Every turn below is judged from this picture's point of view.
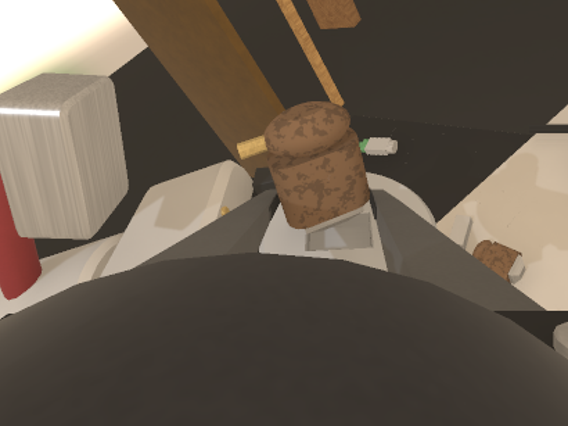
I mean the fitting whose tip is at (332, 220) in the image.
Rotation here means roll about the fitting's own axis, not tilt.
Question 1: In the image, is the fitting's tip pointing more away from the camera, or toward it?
Away
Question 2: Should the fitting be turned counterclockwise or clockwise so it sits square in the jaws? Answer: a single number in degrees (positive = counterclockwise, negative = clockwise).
-18
